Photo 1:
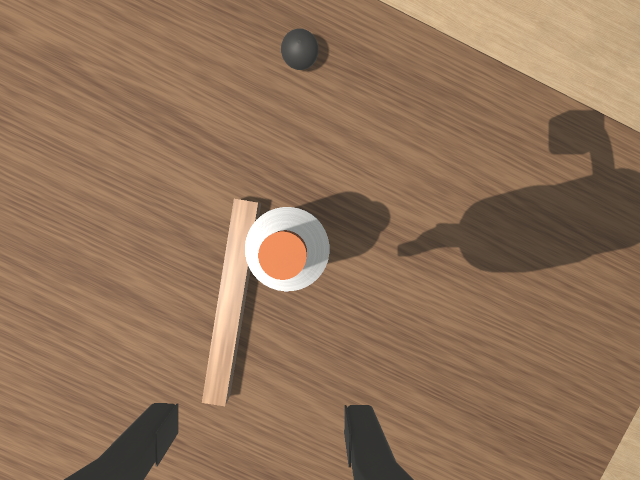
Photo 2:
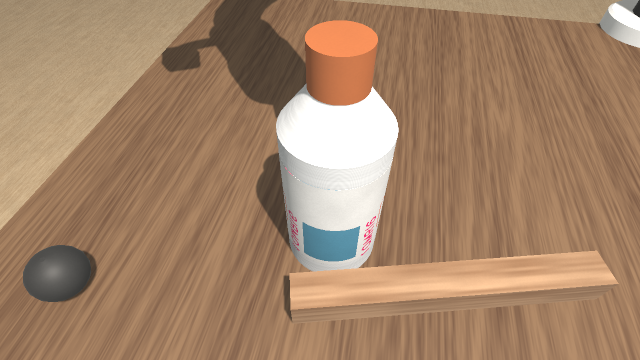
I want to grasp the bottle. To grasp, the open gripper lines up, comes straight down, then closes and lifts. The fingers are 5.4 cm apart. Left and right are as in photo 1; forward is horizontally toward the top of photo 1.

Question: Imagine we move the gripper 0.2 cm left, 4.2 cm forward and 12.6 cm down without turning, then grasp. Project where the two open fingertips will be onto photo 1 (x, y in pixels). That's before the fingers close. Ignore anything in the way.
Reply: (240, 252) and (327, 253)

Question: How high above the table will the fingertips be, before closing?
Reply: 12.3 cm

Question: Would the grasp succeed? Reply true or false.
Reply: true
